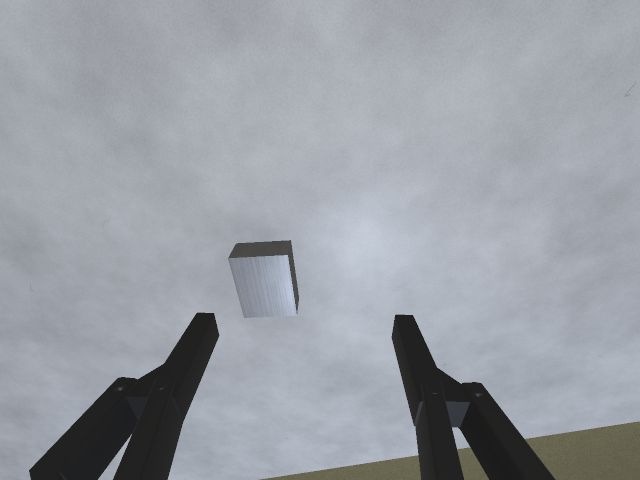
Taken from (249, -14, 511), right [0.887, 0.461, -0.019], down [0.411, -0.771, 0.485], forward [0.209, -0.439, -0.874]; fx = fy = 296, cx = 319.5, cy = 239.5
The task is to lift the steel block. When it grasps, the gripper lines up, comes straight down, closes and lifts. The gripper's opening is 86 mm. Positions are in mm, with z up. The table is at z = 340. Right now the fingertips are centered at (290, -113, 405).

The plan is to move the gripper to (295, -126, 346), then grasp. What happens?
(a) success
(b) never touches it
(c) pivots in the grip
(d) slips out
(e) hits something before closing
e

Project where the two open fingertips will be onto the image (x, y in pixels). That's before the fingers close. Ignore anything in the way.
(245, 276) and (370, 277)

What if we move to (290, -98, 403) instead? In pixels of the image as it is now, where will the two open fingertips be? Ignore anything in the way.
(228, 300) and (410, 302)

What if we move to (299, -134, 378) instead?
(235, 318) and (376, 320)

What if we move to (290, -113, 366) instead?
(238, 276) and (380, 278)
